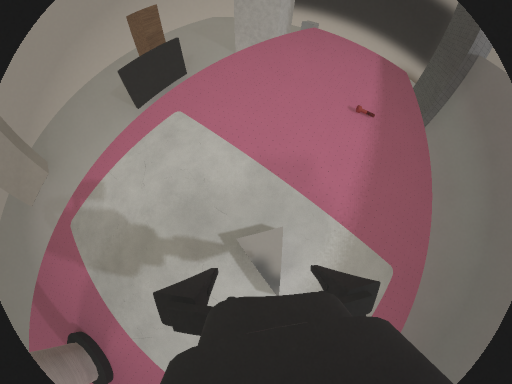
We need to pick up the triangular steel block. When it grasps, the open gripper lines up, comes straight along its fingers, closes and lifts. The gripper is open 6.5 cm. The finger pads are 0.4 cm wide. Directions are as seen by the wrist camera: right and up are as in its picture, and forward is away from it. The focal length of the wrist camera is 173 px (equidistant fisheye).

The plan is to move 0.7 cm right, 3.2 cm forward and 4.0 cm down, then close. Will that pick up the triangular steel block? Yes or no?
Yes

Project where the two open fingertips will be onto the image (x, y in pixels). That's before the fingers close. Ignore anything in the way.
(235, 293) and (303, 290)

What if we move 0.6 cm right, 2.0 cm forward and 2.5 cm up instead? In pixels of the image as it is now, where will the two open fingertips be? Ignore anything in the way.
(230, 230) and (312, 228)

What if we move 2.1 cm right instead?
(248, 271) and (336, 264)

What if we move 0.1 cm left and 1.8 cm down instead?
(218, 291) and (306, 288)

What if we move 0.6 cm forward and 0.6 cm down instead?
(220, 273) and (307, 271)

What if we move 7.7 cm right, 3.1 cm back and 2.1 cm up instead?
(351, 253) and (419, 238)

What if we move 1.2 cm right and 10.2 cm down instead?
(241, 357) and (308, 352)

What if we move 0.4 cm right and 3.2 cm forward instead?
(230, 254) and (304, 252)

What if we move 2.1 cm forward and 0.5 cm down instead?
(223, 265) and (302, 263)
